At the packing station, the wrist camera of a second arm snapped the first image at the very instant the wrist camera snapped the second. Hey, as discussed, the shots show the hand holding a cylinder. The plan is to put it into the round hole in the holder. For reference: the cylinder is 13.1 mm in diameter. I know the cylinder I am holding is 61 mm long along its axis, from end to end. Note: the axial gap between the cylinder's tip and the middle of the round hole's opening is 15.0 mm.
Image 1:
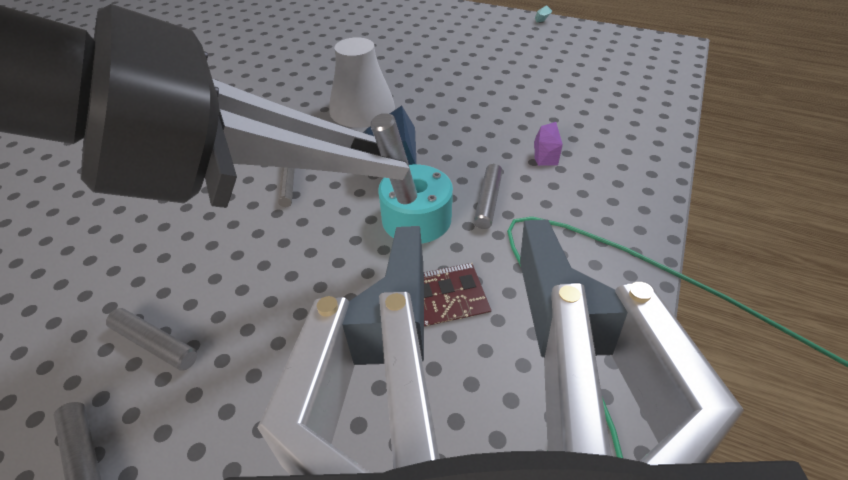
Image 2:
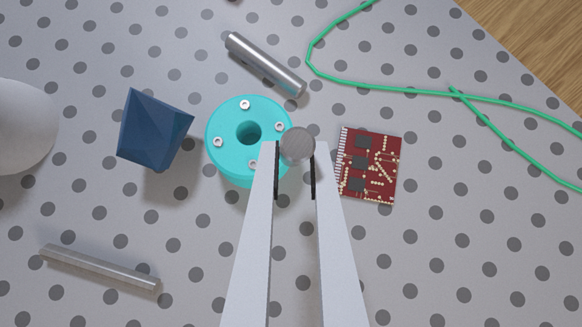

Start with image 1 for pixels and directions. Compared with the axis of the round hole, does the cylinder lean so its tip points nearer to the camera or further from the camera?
further
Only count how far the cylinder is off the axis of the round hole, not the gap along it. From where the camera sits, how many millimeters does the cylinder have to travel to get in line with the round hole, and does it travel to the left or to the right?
6.3 mm, to the right
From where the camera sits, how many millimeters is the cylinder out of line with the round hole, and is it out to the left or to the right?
6.3 mm, to the left
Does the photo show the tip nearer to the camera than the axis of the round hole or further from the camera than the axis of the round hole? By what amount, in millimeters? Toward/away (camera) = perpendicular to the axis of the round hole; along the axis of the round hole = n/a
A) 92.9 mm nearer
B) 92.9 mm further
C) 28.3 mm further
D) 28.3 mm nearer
D
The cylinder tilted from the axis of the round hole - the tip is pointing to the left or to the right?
right
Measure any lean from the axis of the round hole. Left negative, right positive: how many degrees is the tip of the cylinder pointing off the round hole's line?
10°
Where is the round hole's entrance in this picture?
(416, 185)
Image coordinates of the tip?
(407, 197)
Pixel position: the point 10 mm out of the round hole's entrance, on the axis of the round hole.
(416, 174)
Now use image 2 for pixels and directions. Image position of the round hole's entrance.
(248, 132)
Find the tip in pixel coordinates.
(291, 154)
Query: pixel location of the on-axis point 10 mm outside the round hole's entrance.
(246, 127)
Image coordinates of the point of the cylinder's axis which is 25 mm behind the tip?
(293, 151)
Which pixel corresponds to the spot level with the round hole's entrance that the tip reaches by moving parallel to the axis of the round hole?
(291, 161)
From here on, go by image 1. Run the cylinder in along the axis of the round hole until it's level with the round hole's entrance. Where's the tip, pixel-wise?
(408, 215)
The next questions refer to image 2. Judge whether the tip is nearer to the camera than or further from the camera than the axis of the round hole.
nearer
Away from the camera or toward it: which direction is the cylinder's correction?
Away from the camera.
